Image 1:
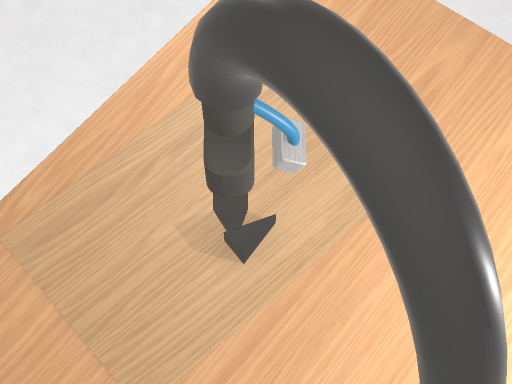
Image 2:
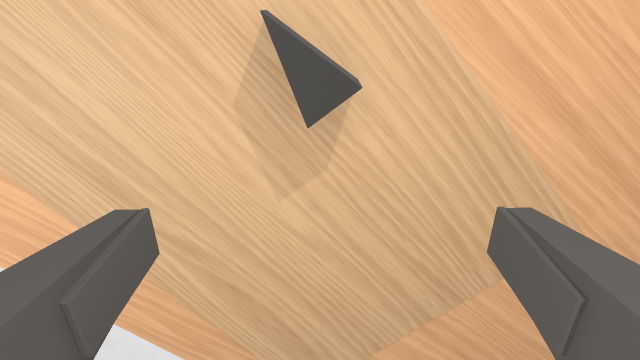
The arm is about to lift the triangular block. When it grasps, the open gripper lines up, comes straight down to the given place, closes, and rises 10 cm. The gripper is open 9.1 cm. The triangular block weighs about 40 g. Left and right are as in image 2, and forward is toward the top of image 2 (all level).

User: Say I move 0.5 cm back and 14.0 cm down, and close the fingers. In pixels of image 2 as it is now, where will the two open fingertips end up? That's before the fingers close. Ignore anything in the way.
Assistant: [248, 113] and [394, 112]

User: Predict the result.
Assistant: The fingers miss it, and close on air.

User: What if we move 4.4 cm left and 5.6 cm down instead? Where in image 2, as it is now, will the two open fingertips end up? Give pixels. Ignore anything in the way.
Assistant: [103, 155] and [324, 153]

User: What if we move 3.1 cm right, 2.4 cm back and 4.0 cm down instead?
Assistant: [285, 226] and [513, 225]

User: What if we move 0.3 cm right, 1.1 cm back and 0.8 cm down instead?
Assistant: [182, 248] and [483, 247]

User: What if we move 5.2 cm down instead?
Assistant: [208, 159] and [436, 158]

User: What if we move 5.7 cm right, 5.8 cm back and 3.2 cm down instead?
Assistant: [349, 304] and [567, 304]

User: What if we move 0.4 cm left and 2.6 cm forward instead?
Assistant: [118, 140] and [495, 138]

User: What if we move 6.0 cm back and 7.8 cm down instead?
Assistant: [237, 244] and [406, 243]

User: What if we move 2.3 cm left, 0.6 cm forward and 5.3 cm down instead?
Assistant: [149, 144] and [379, 143]
